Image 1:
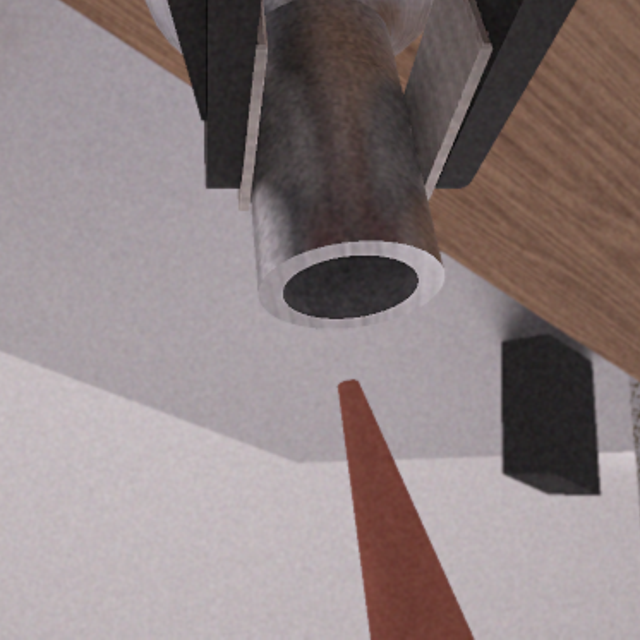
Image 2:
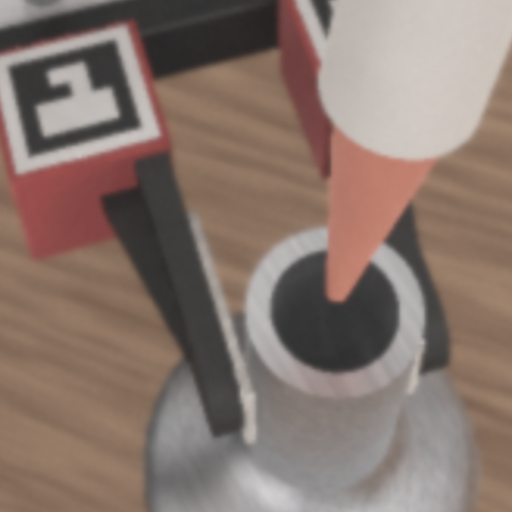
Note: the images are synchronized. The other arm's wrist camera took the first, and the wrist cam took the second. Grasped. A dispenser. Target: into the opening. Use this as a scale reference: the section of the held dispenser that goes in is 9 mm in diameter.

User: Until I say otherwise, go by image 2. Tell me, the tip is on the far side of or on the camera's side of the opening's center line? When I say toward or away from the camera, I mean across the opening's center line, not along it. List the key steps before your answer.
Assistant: Image 2: tip at (336, 291), opening at (335, 309)
Image 1: tip at (348, 384), opening at (349, 289)
Let g be the gap along the axis, d the offset away from image 2's camera, and s the offset to the right in image 2
s ≈ -0.1 mm
In image 2 it looks 1.5 mm out along the axis: 0.38 g + 0.92 d = 1.5
In image 1 it looks 7.7 mm out along the axis: 0.89 g - 0.34 d + 0.31 s = 7.7
Solving: g = 8.0 mm, d = -1.7 mm
=> camera's side

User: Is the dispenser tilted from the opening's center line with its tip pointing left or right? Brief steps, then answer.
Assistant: Tip at (336, 291)
30 mm back along its center line: (404, 77)
If it were straight, that would be at (365, 110)
The difference has a component of 33.7 px right
At about 15.08 px/mm, that's 33.7 / 15.08 = 2.2 mm
Its back end leans asin(2.2 / 30) = 4° that way, so its tip points left
=> left

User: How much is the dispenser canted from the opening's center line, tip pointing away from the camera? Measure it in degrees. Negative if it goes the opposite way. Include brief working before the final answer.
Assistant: If it were straight, the dispenser would be seen about 23° from end-on
It's seen about 30° from end-on
Its back end leans 30 - 23 = 7° away from the camera, so its tip points towards the camera
=> -7
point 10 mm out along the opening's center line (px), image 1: (366, 400)
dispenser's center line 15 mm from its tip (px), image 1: (403, 578)
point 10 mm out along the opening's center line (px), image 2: (342, 263)
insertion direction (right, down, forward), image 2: [-0.02, 0.60, 0.80]
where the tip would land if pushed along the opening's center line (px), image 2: (330, 328)
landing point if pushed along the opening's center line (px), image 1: (336, 297)
